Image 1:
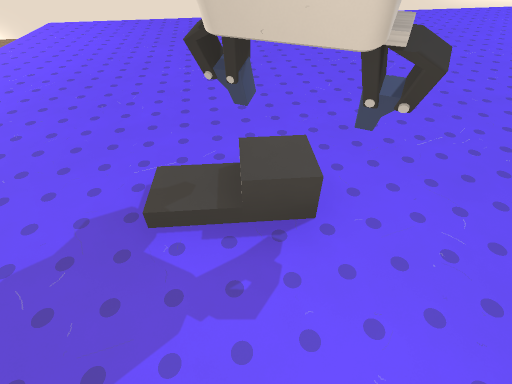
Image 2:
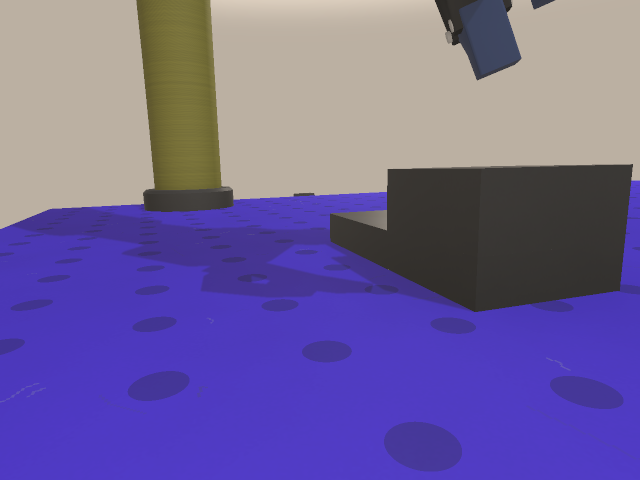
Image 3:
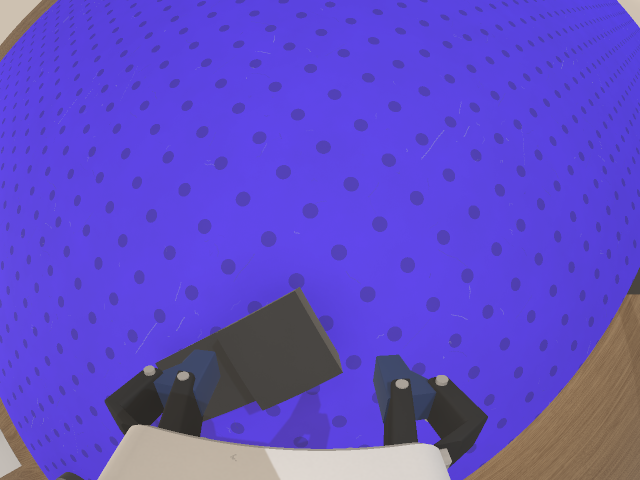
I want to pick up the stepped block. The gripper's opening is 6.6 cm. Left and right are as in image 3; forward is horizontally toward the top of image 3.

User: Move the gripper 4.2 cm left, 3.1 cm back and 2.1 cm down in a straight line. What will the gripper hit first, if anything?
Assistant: Nothing
